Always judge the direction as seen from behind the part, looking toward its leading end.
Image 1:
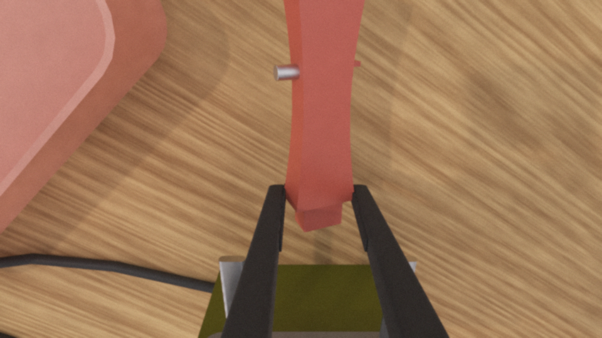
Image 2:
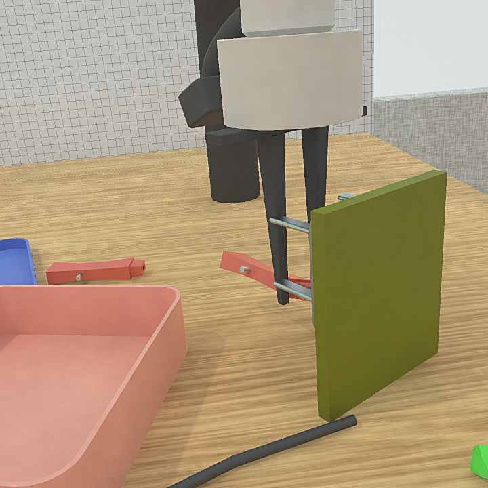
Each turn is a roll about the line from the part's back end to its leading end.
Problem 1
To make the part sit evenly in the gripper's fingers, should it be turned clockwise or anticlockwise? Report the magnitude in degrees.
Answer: Clockwise, 23°
